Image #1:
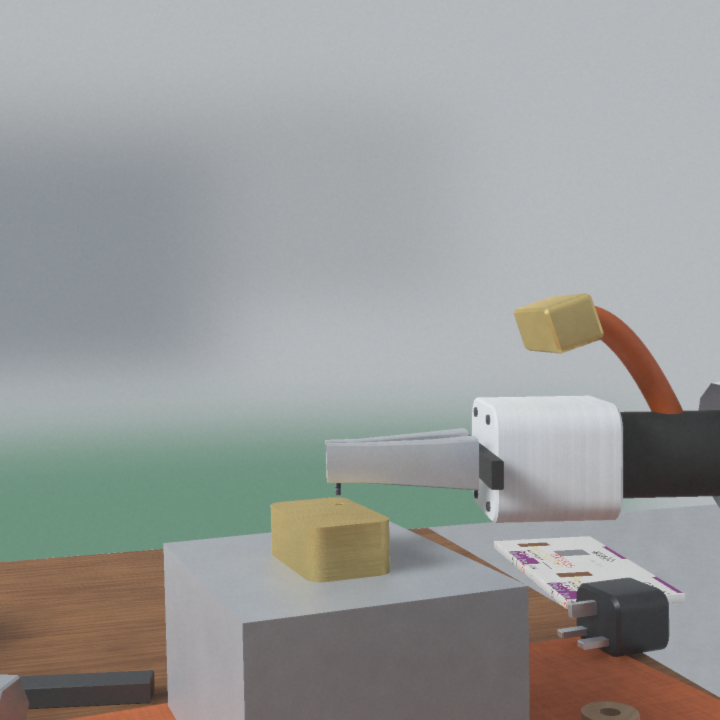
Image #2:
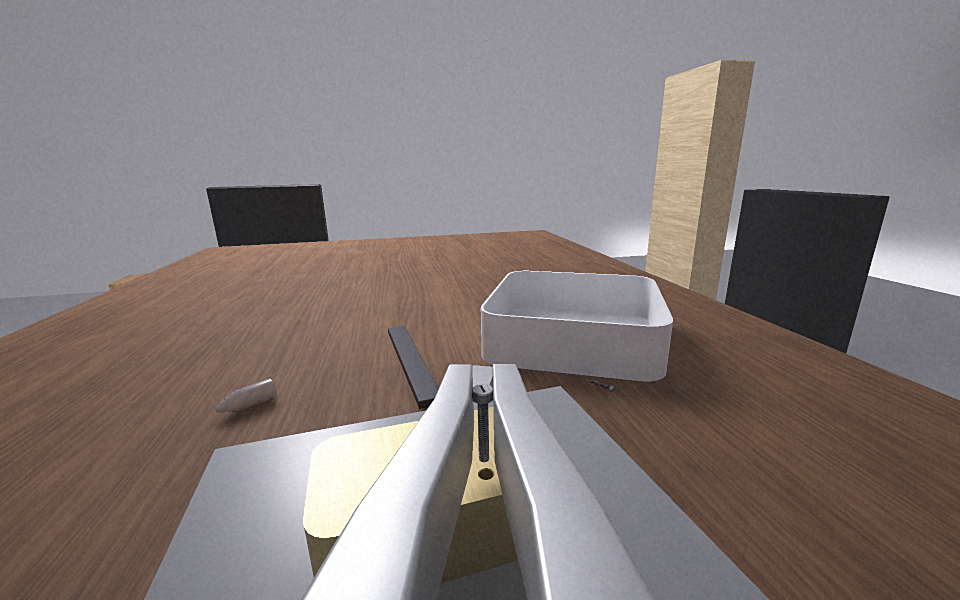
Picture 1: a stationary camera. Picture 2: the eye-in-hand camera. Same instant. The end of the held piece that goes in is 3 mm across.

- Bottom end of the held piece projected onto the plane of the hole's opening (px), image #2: (484, 472)
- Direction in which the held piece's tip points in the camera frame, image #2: [0.02, 0.95, 0.31]
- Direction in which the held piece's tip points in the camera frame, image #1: [0.02, 1.00, 0.05]
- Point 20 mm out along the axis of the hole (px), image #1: (339, 463)
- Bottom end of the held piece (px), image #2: (484, 459)
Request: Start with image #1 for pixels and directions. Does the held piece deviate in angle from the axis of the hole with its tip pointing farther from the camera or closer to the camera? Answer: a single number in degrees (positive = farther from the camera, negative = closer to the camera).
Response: 0
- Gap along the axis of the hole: 4 mm
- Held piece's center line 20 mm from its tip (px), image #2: (482, 395)
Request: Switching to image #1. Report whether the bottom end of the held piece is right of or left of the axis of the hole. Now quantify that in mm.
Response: Left, 1 mm
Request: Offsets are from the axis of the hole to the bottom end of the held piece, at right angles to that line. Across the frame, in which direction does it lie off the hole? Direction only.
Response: left
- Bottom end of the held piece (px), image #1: (338, 495)
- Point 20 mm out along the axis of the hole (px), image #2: (484, 411)
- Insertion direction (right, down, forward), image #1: [0.02, 1.00, 0.05]
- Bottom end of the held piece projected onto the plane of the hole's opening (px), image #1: (338, 504)
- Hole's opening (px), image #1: (339, 504)
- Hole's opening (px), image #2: (486, 473)
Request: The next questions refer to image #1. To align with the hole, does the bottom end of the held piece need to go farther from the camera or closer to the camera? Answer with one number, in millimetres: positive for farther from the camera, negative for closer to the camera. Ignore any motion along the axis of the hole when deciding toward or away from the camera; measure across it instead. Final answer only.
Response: 1
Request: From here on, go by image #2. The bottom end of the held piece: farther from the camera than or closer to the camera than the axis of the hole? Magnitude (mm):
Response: Farther, 1 mm
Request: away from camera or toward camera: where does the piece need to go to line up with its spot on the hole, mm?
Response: toward camera, 1 mm
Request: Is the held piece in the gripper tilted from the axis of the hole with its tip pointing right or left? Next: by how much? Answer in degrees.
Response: 0°
